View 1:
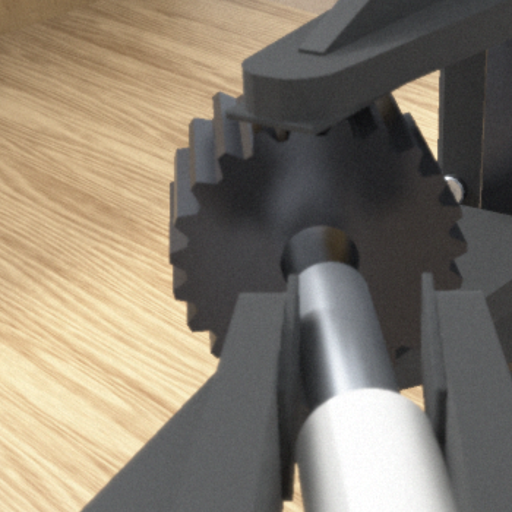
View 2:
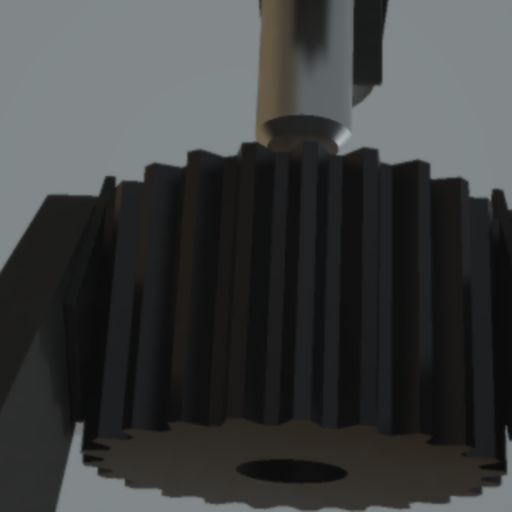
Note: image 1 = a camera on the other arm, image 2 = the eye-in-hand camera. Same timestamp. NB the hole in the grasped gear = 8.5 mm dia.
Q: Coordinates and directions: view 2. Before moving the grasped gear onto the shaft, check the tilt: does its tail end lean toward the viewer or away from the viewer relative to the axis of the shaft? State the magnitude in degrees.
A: 0°

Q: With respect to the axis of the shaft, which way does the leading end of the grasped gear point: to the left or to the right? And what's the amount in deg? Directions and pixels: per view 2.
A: 0°
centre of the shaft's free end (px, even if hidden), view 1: [327, 293]
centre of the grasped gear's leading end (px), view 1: [320, 262]
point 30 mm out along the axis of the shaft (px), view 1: [300, 182]
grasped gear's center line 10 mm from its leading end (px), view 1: [310, 224]
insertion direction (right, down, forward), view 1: [0.12, 0.48, -0.87]
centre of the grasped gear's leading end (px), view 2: [300, 228]
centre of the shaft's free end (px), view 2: [302, 148]
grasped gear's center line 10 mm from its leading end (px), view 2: [296, 346]
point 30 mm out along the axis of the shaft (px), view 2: [290, 510]
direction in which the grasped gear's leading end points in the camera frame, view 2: [0.05, -0.92, 0.40]
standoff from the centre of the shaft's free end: 7.3 mm
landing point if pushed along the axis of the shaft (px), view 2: [302, 148]
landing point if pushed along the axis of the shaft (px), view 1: [327, 293]

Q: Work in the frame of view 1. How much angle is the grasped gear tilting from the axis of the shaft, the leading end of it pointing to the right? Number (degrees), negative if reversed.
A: 0
